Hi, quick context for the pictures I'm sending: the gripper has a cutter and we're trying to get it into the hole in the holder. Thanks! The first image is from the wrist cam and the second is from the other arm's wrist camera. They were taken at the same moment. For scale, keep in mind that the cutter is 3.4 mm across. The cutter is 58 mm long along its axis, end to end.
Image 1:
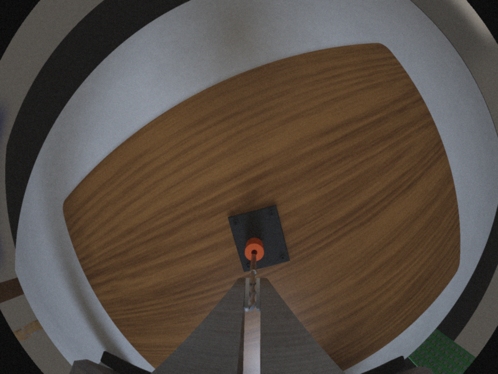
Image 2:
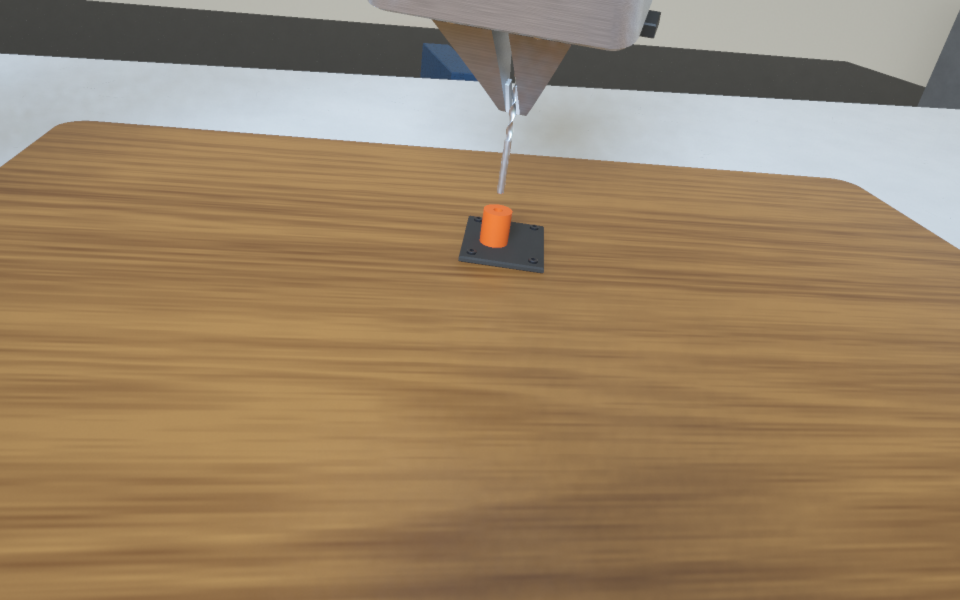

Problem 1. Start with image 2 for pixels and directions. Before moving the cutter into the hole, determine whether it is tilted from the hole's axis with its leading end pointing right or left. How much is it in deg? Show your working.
Leading end at [500, 193]
30 mm back along its center line: [509, 131]
If it were straight, that would be at [509, 131]
The difference has a component of 0.5 px right
At about 2.21 px/mm, that's 0.5 / 2.21 = 0.2 mm
Its tail end leans asin(0.2 / 30) = 0° that way
Answer: 0 degrees
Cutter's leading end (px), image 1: [253, 256]
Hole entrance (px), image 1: [254, 252]
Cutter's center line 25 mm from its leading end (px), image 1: [253, 271]
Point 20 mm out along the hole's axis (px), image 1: [253, 263]
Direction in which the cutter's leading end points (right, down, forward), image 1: [0.01, 0.04, 1.00]
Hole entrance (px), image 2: [498, 210]
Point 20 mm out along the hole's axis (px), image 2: [503, 170]
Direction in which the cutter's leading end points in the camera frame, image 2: [-0.13, 0.86, 0.50]
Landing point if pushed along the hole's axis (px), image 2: [497, 209]
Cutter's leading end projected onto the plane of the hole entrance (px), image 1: [253, 252]
